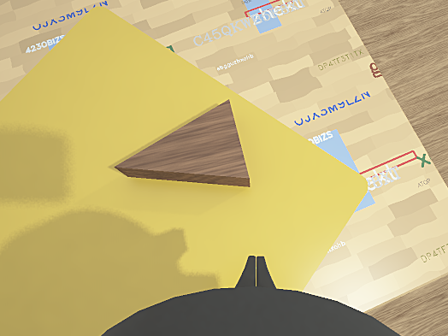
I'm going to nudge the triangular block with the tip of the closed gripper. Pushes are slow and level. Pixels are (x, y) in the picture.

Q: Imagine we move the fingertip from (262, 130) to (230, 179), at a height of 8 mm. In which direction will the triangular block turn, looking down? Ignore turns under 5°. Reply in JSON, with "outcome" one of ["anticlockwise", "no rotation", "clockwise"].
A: {"outcome": "clockwise"}
